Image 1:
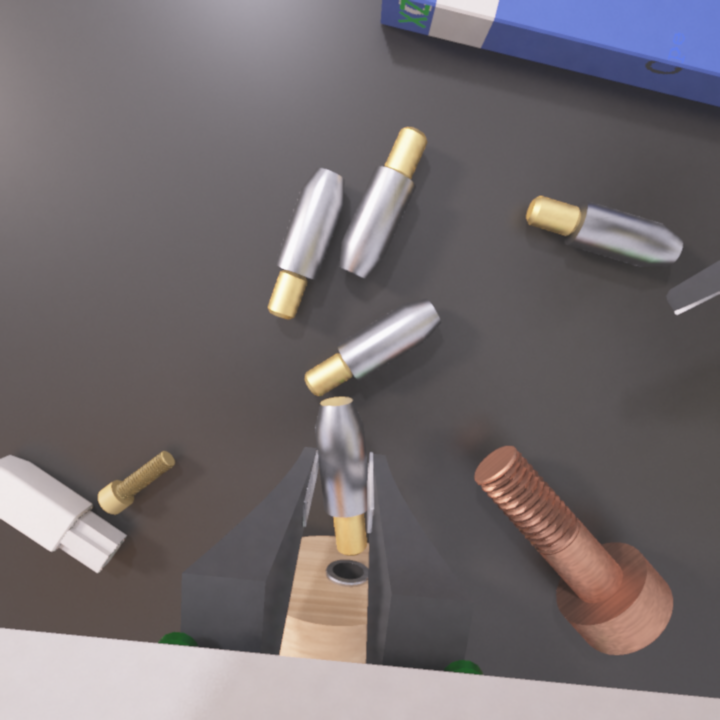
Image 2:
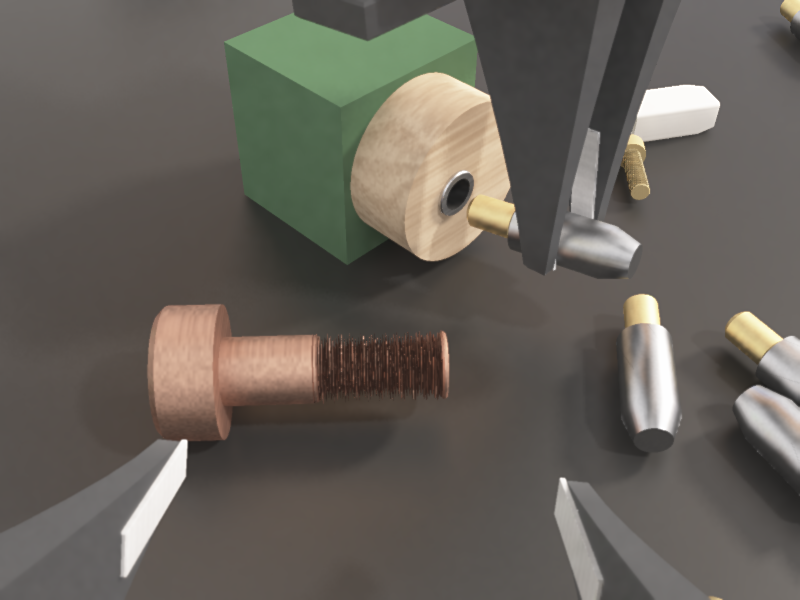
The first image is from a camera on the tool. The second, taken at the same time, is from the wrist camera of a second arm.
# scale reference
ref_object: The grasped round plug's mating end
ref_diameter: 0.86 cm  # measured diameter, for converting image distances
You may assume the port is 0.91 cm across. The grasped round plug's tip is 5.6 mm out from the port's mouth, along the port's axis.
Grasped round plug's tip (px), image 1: (352, 550)
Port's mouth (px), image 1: (348, 570)
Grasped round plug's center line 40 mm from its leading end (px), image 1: (338, 417)
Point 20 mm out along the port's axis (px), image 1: (355, 504)
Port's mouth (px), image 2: (458, 194)
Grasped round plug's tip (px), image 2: (472, 209)
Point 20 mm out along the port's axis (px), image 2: (517, 228)
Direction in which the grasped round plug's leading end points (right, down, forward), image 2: [-0.83, -0.33, 0.45]
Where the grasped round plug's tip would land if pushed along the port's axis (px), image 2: (456, 199)
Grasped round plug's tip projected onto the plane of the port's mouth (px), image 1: (350, 568)
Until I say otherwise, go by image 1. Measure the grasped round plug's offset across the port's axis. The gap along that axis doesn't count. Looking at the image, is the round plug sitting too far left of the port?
No
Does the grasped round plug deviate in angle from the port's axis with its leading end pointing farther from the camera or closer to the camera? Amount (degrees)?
Farther, 5°
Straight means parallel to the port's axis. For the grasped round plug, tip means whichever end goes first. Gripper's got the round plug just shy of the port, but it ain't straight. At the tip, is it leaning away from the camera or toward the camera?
Away
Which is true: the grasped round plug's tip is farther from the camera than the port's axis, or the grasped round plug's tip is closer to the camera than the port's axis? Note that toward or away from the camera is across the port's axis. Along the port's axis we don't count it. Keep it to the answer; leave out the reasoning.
Farther
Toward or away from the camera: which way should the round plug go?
Toward the camera
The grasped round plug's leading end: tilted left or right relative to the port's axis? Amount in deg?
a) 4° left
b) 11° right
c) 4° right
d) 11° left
b
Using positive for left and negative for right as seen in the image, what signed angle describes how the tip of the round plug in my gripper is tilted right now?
-11°
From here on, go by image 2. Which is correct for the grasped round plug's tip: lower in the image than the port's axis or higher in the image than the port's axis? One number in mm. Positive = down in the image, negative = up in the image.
+1.5
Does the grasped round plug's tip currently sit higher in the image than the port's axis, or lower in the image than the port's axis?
Lower
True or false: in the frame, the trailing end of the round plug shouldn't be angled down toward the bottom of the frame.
False
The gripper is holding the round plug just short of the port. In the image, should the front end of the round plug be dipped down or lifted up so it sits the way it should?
up
